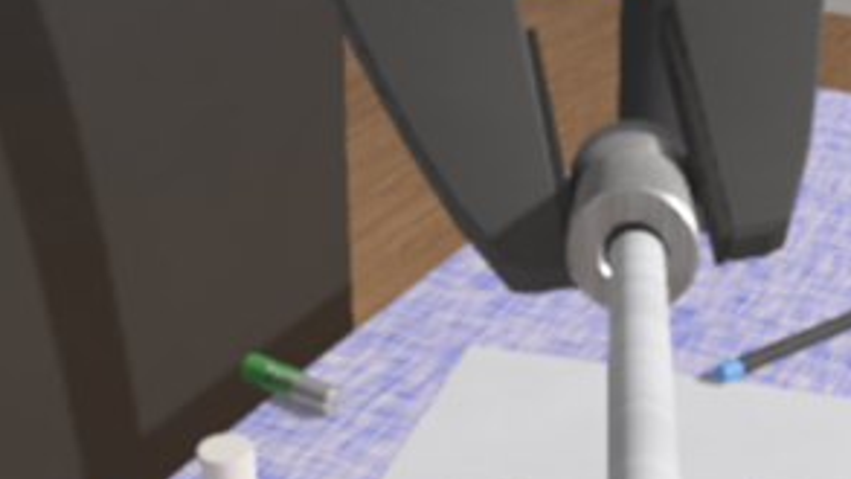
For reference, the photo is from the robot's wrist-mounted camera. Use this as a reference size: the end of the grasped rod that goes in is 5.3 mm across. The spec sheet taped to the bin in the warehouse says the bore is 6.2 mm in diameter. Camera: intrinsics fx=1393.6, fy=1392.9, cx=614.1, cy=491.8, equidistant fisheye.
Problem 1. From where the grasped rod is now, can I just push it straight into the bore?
No. Swing the grasped rod's rear end 12 deg up in the image, pivoting on its leading end. Then guide it straight in.
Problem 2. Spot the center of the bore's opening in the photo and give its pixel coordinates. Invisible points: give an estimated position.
(633, 252)
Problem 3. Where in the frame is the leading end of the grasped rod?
(636, 256)
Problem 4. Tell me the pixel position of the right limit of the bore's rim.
(665, 252)
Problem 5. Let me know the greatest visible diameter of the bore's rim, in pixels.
63 px
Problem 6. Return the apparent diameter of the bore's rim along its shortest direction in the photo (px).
61 px
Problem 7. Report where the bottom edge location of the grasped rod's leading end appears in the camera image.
(635, 281)
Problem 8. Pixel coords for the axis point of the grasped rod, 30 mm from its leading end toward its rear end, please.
(641, 420)
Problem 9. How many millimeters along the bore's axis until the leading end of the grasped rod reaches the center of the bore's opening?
Unclear from nearly end-on: about 0 to 7 mm. A side view would help.
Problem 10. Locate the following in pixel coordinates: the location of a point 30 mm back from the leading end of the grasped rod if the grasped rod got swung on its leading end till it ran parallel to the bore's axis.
(639, 344)
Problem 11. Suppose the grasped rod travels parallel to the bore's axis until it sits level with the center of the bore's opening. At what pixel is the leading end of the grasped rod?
(635, 251)
